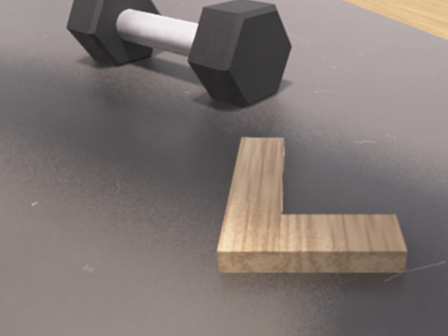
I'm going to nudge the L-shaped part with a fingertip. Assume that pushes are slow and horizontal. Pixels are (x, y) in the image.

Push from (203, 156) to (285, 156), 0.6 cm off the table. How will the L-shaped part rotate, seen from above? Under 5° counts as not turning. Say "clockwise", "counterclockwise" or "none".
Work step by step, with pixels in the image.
In the image, it goes mostly right.
The center of mass is at (282, 208).
The push's line passes above the center of mass.
Pushing right, above the center of mass, turns it clockwise.
Answer: clockwise
